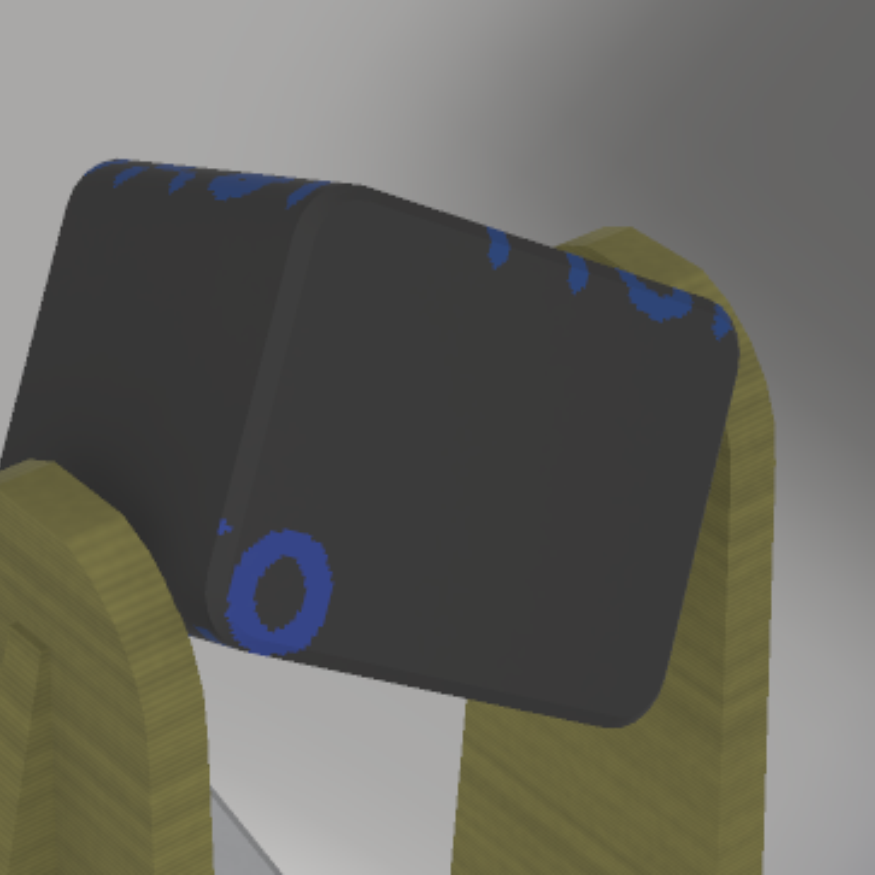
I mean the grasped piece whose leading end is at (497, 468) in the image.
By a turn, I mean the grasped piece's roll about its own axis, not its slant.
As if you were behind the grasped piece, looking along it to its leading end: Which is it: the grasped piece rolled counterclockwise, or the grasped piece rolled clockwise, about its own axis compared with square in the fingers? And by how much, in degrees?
counterclockwise, 32°

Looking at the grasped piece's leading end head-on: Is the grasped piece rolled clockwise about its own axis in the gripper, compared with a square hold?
yes

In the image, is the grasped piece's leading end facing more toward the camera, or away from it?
toward

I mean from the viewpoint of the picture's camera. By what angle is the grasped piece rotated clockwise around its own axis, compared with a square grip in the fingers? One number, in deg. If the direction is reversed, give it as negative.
32
